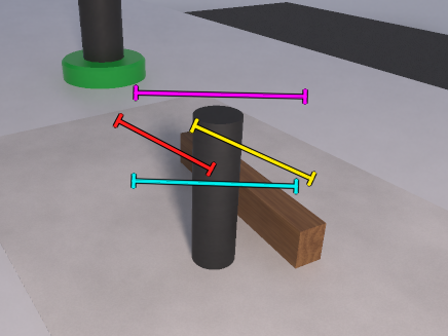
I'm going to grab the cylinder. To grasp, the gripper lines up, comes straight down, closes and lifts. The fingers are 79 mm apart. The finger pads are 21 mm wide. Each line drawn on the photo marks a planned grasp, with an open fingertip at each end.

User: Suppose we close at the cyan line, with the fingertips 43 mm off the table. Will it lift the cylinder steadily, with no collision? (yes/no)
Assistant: yes
